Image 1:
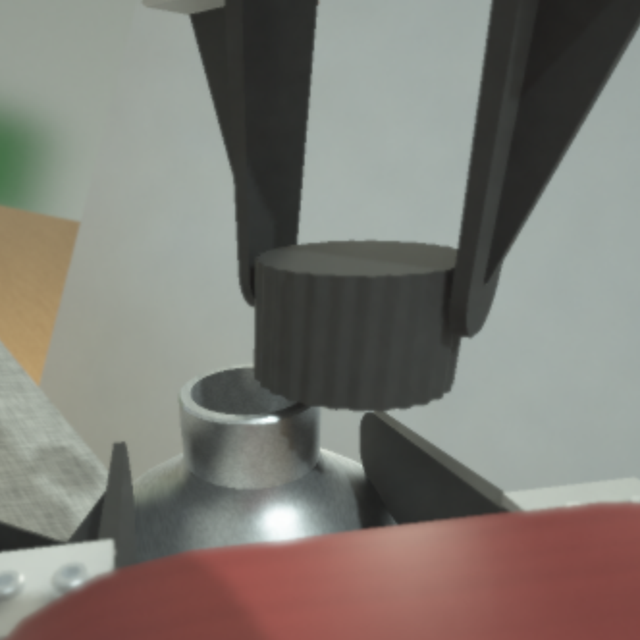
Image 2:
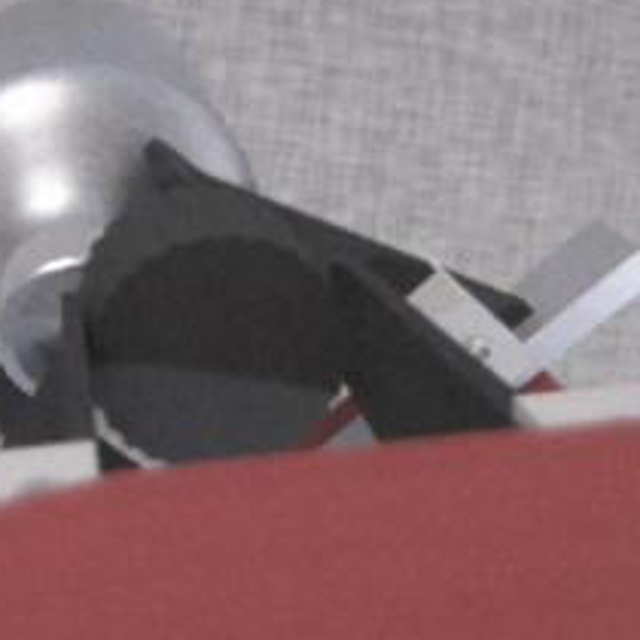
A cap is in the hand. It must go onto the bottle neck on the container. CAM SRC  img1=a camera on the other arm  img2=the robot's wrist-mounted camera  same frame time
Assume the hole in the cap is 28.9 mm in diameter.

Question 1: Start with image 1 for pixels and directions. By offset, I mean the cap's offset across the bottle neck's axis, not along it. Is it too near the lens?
Yes
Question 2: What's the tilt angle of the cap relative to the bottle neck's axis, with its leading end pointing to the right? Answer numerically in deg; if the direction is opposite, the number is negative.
-3
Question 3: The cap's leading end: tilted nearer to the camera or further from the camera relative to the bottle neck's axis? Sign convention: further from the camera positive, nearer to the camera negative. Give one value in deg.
-3
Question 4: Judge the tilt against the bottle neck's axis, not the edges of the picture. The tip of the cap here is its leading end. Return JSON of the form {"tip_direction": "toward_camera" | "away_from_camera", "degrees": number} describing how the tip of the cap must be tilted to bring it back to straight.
{"tip_direction": "away_from_camera", "degrees": 3}
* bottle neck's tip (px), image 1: x=247, y=389
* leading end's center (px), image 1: x=348, y=373
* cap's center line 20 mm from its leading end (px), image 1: x=359, y=259
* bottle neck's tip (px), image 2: x=82, y=338
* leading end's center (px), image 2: x=191, y=294
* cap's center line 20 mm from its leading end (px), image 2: x=217, y=357
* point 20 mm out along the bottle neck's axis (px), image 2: x=88, y=412
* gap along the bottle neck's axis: 3 mm
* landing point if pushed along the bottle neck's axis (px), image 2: x=188, y=284
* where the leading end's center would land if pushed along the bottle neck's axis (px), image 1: x=348, y=390
